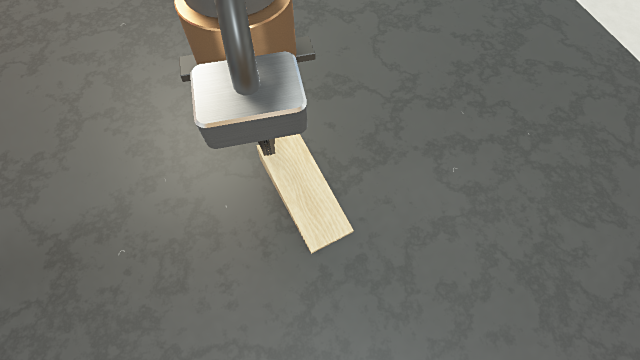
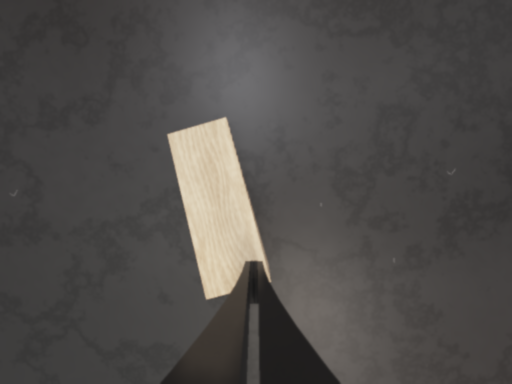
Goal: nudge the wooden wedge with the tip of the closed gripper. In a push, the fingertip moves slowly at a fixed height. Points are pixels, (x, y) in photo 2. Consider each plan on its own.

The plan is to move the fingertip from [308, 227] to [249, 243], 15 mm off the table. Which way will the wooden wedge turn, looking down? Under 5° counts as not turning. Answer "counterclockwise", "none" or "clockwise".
clockwise

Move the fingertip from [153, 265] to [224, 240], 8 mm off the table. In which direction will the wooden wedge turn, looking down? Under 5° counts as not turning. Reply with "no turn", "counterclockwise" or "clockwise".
counterclockwise

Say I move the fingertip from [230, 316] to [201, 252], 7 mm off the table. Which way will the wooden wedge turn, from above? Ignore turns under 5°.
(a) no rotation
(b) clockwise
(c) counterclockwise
b

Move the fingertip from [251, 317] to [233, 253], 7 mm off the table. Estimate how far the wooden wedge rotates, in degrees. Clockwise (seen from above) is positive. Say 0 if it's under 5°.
0

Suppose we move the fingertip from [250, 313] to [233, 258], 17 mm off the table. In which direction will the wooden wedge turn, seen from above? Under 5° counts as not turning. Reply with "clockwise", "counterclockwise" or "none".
none

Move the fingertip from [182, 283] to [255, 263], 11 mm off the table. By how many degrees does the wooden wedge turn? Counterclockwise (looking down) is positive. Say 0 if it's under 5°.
35

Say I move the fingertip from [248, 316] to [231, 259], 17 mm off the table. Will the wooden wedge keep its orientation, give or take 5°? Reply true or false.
true

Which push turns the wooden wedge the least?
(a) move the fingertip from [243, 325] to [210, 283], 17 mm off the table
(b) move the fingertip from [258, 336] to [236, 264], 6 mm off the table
(b)
